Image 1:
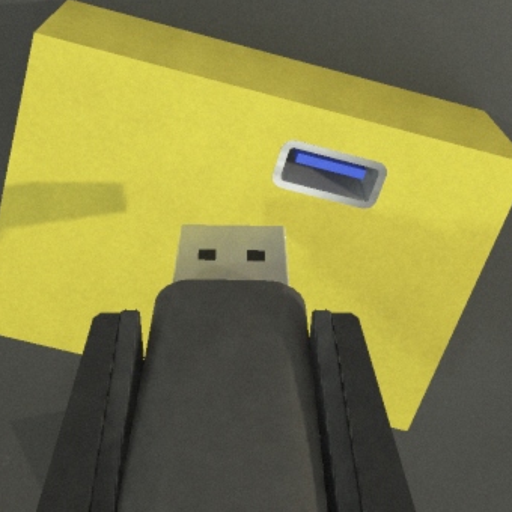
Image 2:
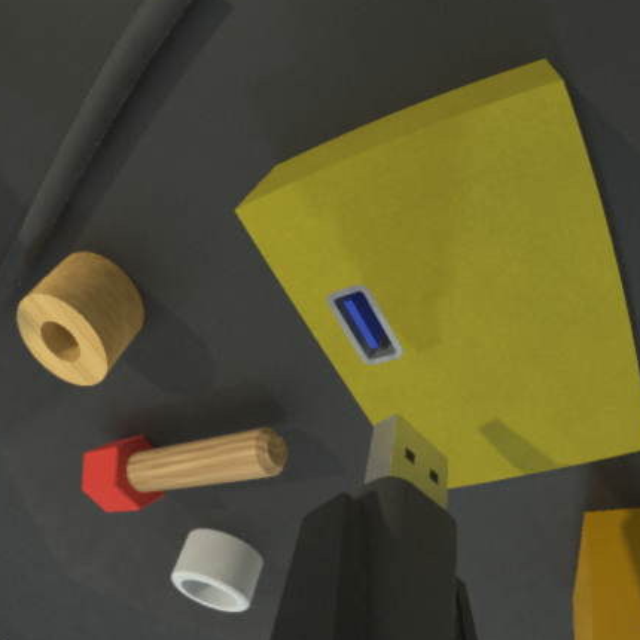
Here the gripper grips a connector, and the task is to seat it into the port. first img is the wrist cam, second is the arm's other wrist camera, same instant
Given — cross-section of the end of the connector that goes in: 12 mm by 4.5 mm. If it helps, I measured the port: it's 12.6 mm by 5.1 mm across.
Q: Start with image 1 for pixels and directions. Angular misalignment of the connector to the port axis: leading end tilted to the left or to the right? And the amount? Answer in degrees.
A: 1 degree right

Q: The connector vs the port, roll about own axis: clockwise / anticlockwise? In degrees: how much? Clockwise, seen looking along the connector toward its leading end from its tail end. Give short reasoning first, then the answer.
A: Across its leading end, its midline runs from [181, 239] to [284, 241]
Matched to the port, that would run from [182, 227] to [282, 252]
So it's rolled about 15° anticlockwise
Answer: 15 degrees anticlockwise

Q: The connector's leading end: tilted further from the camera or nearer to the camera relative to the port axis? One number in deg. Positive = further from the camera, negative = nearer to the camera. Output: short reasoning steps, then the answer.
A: Leading end at [232, 240]
30 mm back along its center line: [223, 481]
If it were straight, that would be at [228, 463]
The difference has a component of 18.0 px further from the camera
At about 10.15 px/mm, that's 18.0 / 10.15 = 1.8 mm
Its tail end leans asin(1.8 / 30) = 3° that way, so its leading end points nearer to the camera
Answer: -3

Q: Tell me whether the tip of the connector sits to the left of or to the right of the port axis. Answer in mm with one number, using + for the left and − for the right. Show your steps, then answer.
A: Leading end at [232, 240], port at [329, 174]
Gap along the axis ≈ 14.3 mm
Pushed straight in, it lands at [233, 181]
Its miss has a component of 95.7 px to the left
Scale that way ≈ 7.4 px/mm
Offset = 95.7 / 7.4 = 12.9 mm
Answer: +12.9
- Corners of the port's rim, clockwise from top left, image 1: [290, 146], [380, 170], [367, 202], [279, 179]
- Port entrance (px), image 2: [365, 326]
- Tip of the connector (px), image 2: [412, 442]
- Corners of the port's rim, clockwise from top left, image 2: [332, 299], [361, 289], [397, 352], [369, 360]
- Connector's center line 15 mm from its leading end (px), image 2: [404, 528]
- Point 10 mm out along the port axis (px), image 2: [352, 369]
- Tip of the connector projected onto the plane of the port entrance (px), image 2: [422, 376]

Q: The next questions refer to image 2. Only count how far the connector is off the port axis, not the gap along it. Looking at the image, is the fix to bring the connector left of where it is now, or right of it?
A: The fix is to bring it left.
